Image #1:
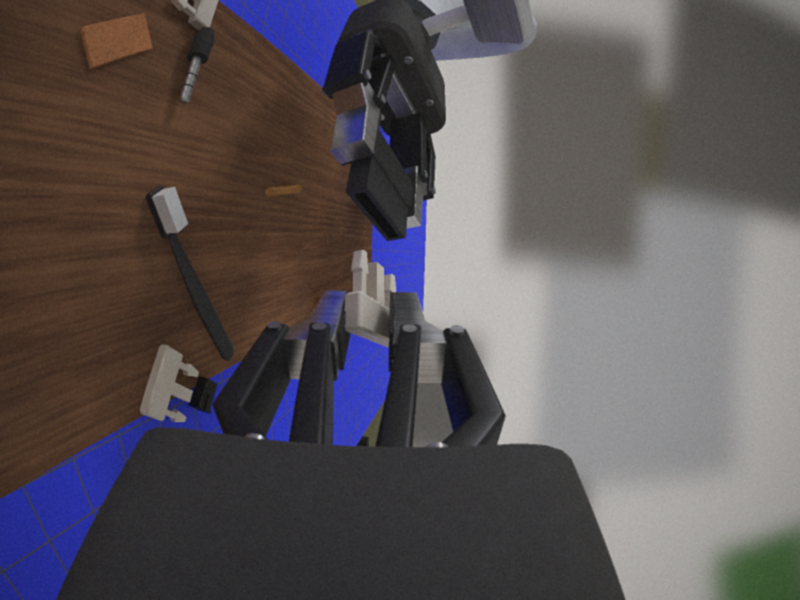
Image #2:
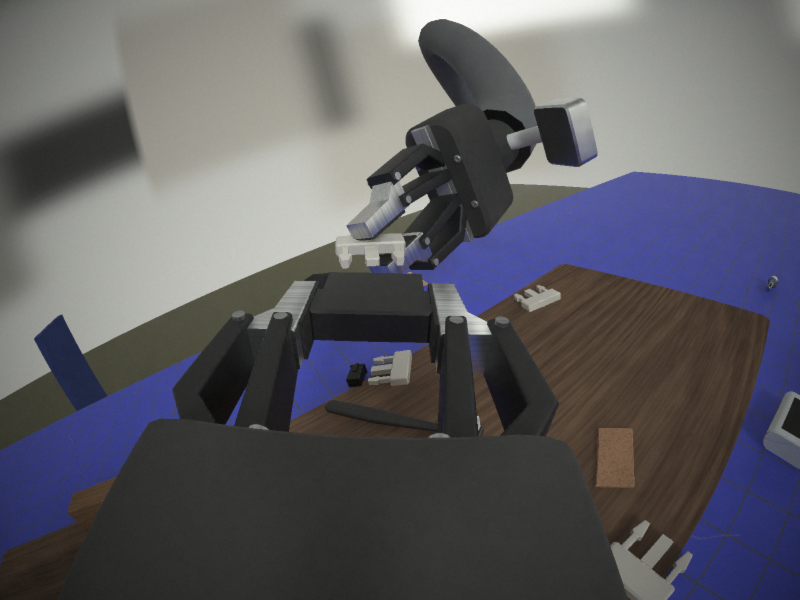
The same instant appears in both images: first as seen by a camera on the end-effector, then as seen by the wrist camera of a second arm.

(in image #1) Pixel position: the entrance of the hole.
(377, 217)

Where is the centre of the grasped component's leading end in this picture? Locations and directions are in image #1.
(375, 265)

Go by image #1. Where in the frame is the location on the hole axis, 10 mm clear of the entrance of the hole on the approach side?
(375, 235)

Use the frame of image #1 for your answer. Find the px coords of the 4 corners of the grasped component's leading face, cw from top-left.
(353, 251), (363, 249), (395, 276), (386, 278)

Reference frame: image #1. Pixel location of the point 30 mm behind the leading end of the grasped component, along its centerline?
(375, 335)

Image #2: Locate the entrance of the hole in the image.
(375, 283)

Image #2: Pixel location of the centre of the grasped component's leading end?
(372, 262)

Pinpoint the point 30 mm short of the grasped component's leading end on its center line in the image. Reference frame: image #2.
(369, 241)

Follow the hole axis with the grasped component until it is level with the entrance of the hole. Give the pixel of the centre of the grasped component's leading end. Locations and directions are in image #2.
(369, 282)

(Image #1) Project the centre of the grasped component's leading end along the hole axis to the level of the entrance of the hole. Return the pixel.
(380, 220)

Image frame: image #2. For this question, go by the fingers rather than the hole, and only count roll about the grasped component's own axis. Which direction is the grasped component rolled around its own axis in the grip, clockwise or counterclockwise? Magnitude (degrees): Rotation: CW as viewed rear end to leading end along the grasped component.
counterclockwise, 24.1°

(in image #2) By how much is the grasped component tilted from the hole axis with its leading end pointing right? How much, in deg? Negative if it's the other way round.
7.4

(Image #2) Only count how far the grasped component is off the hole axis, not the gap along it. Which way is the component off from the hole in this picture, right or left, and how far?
Left, 2.6 mm

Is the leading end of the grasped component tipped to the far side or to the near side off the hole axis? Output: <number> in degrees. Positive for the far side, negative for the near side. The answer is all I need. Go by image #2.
1.0

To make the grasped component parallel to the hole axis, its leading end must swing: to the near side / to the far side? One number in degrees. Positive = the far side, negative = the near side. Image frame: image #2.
-1.0

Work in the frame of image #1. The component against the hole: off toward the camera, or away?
away
